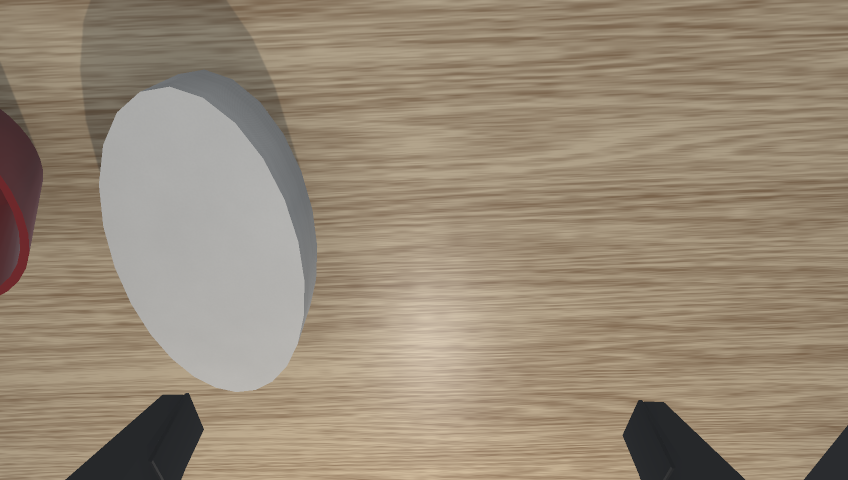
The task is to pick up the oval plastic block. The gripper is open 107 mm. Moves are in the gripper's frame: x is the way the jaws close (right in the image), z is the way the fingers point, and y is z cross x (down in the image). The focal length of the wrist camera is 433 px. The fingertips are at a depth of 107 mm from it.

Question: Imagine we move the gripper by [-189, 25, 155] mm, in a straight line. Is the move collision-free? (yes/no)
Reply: no

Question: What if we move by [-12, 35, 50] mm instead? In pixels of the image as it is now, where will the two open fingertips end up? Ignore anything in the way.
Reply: [246, 355] and [523, 360]

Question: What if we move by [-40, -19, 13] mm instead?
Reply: [36, 314] and [471, 321]

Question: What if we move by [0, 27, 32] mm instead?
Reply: [258, 379] and [571, 384]
